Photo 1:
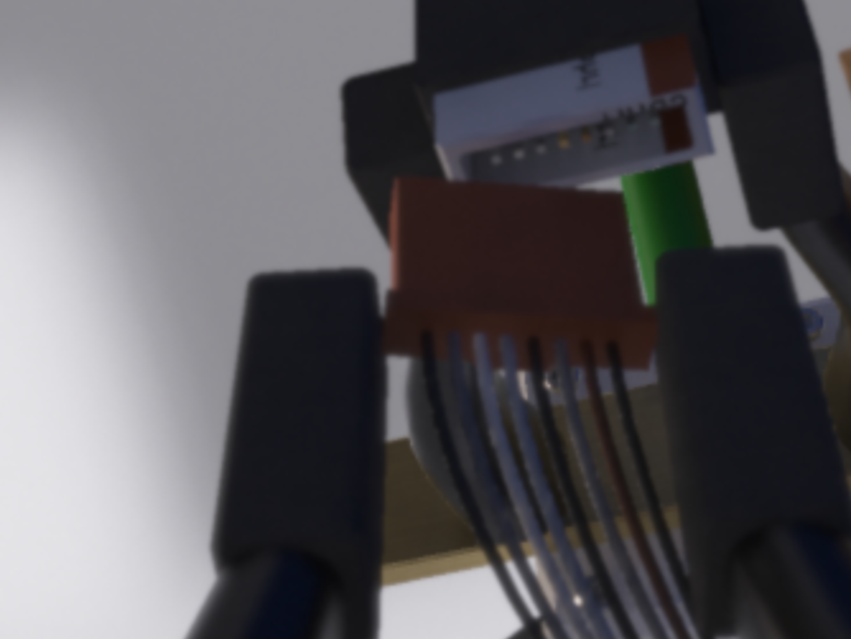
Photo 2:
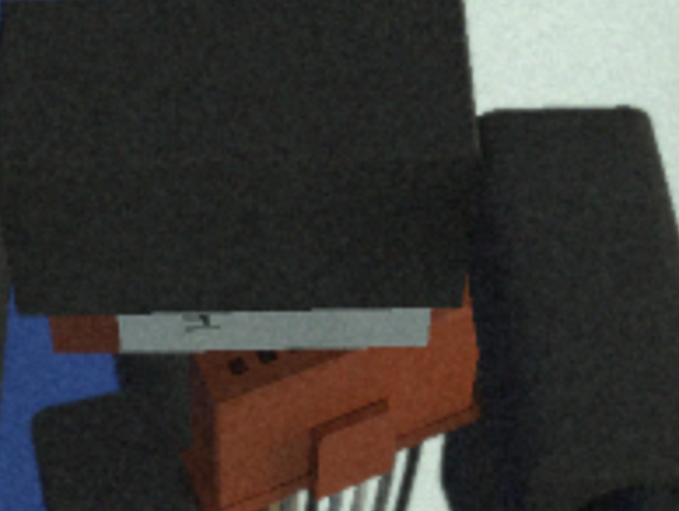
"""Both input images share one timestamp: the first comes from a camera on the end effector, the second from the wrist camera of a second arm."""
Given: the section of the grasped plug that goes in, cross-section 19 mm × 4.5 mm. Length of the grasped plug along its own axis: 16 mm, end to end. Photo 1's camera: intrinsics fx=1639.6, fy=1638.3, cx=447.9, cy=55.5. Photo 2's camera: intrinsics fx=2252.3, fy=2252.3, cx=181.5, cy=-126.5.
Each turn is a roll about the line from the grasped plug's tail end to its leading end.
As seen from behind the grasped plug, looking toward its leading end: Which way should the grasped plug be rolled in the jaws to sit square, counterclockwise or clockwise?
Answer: counterclockwise
